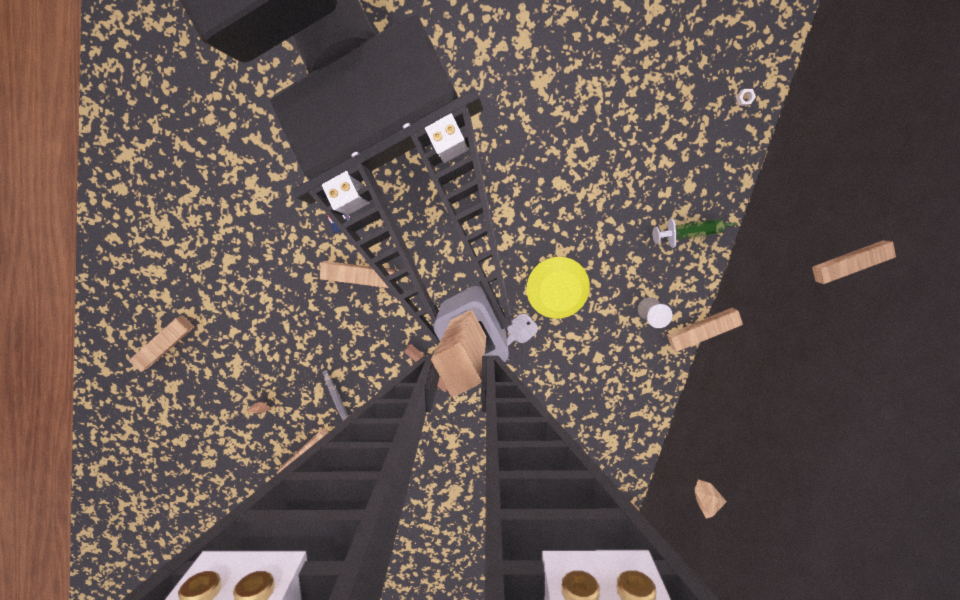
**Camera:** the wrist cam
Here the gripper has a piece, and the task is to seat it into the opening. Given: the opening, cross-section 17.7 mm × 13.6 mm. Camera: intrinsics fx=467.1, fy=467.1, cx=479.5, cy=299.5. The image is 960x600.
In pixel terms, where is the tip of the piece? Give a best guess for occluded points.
(468, 329)

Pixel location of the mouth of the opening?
(477, 340)

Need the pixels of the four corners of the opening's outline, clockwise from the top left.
(457, 331), (480, 319), (496, 348), (473, 360)

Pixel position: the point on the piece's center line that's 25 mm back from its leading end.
(465, 340)

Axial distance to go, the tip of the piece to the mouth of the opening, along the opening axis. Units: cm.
0.36 cm

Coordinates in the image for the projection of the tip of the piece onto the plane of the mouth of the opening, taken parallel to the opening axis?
(468, 327)

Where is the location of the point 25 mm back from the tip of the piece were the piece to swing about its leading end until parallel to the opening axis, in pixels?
(466, 345)

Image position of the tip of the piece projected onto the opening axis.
(477, 342)

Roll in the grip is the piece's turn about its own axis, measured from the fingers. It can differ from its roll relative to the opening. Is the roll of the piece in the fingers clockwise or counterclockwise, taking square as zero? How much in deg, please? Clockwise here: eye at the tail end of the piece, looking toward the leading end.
27° counterclockwise

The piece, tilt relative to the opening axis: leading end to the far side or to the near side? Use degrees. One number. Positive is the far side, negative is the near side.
+6

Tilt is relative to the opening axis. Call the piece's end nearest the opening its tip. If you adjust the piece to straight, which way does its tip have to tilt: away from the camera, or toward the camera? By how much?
Toward the camera, 6 degrees

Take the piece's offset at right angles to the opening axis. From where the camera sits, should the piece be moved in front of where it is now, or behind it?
behind

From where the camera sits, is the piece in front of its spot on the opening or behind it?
in front

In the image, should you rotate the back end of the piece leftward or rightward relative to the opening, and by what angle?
Rightward, 2°
